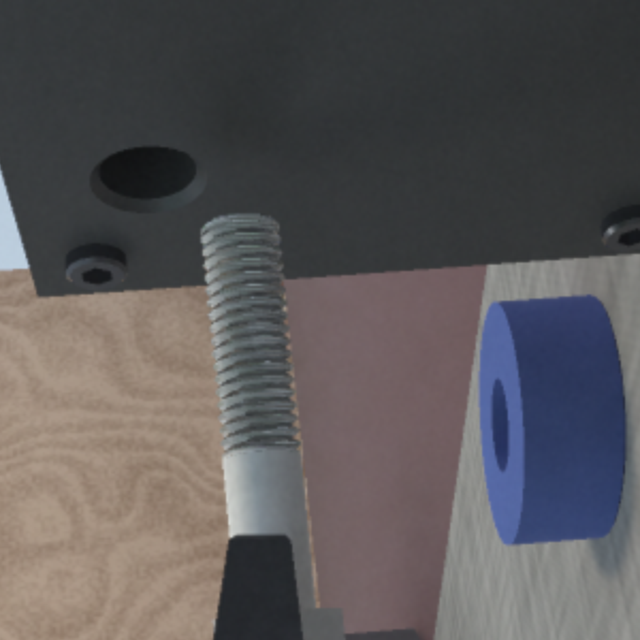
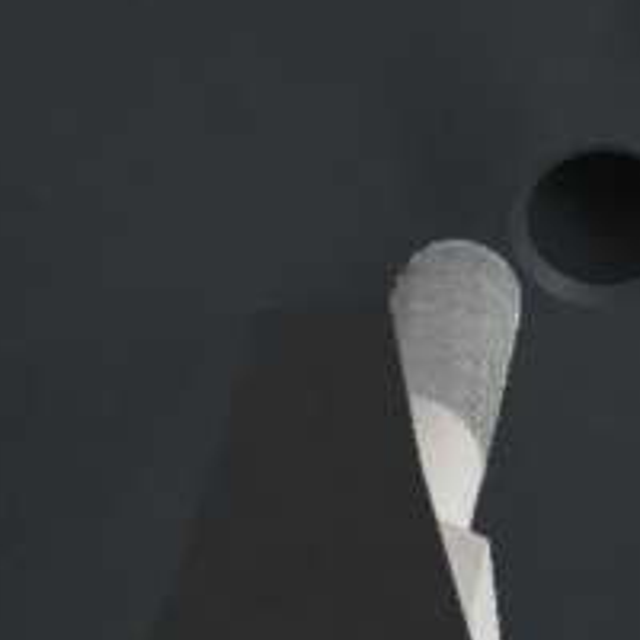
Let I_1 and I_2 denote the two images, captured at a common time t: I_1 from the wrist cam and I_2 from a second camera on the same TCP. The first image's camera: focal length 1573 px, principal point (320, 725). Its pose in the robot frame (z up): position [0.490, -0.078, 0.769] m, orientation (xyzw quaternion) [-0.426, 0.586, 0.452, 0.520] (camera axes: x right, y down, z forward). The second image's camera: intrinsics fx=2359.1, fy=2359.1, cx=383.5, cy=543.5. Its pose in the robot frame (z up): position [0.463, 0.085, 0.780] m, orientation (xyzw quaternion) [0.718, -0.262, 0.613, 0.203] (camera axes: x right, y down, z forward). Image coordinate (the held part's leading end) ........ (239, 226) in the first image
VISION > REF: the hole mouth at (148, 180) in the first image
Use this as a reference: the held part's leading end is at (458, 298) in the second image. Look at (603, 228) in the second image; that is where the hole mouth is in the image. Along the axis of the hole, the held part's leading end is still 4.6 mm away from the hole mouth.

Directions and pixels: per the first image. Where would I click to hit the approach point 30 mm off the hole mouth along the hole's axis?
(179, 559)
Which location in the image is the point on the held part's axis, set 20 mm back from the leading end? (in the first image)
(265, 493)
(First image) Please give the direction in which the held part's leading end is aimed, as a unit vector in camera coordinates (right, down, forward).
[-0.10, -0.99, 0.04]
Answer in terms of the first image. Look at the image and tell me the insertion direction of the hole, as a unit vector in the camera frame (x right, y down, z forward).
[-0.10, -0.97, 0.22]
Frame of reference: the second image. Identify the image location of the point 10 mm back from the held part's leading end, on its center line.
(431, 387)
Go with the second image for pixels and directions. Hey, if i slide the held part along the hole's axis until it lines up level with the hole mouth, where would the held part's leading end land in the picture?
(466, 244)
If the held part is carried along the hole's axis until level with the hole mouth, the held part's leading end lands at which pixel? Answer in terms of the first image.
(234, 170)
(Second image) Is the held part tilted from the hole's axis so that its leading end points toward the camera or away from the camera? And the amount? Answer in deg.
away, 11°
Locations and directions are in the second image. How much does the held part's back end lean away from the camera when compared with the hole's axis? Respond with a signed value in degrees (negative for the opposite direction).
-11
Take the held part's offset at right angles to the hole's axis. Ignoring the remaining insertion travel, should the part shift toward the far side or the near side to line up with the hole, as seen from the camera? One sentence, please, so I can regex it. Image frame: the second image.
It should shift toward the near side.
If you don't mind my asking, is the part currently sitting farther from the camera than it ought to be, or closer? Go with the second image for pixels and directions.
farther
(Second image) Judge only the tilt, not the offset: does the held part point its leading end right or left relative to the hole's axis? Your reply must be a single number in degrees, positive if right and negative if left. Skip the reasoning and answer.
2
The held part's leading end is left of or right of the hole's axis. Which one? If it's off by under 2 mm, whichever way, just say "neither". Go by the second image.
left
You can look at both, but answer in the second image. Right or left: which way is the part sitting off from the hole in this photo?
left
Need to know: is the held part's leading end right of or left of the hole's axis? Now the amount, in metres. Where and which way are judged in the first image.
right, 0.0065 m
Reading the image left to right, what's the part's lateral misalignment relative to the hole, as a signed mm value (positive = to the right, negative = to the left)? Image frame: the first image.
+6.5 mm
